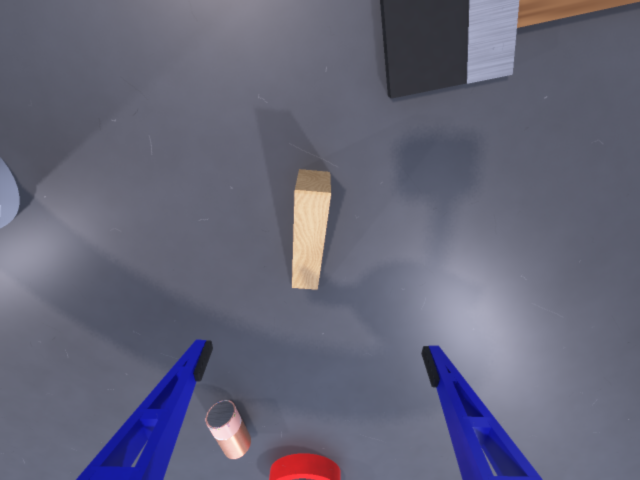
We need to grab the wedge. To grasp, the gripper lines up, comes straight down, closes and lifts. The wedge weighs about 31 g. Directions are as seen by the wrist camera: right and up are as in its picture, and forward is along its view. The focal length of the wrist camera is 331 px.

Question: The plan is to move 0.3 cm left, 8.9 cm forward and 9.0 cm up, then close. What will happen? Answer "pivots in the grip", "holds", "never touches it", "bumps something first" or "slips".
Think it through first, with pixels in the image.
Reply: Open fingertips: (250, 173) and (378, 176)
Their height above the table: 1.1 cm
Way in: clear.
The fingers overlap it by 2.8 cm from their tips.
Width at the pads: 2.2 cm
Once gripped, the pads press on it head-on.
Weight: about 31 g
Center of mass: (310, 225), 3.8 cm horizontally from the middle of where it's gripped
The pads can hold that.
Answer: holds

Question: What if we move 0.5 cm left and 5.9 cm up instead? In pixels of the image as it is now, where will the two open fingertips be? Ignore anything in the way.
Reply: (201, 203) and (410, 208)

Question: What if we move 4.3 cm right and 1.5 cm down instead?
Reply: (316, 379) and (525, 384)
